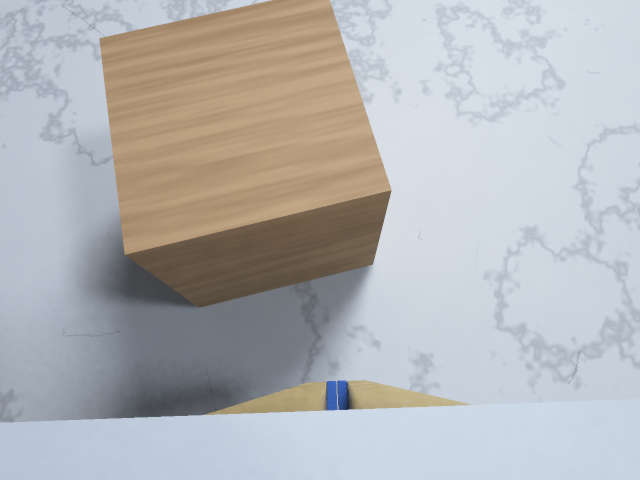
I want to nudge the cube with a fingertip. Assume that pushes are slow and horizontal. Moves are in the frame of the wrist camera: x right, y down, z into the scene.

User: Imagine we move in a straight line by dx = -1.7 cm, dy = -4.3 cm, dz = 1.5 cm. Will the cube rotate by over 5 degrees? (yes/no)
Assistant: no
